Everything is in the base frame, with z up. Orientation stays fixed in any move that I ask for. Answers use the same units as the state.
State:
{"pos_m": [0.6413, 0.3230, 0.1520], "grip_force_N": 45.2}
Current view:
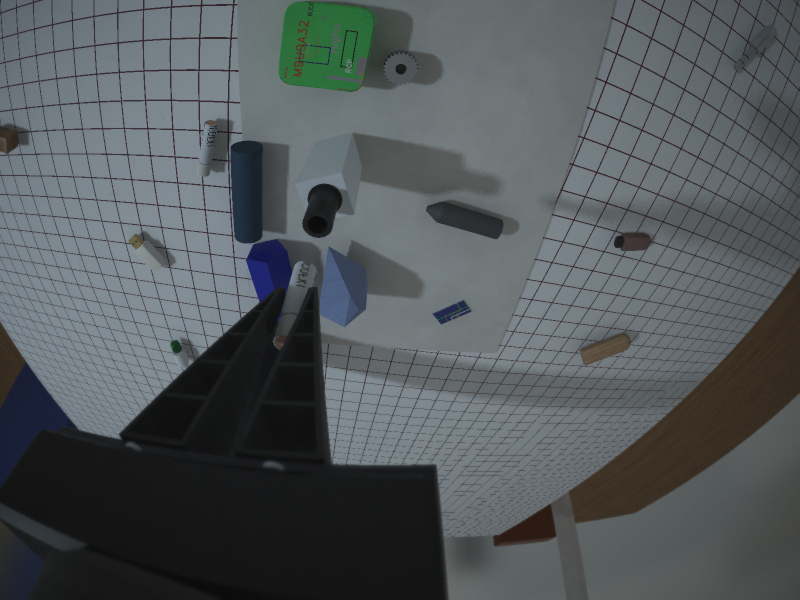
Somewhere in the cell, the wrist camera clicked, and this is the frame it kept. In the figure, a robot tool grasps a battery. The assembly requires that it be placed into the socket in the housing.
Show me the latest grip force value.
45.2 N

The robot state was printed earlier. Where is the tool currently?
[0.6413, 0.3230, 0.1520]

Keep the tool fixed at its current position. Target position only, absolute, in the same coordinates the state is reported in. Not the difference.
[0.6413, 0.3230, 0.1520]
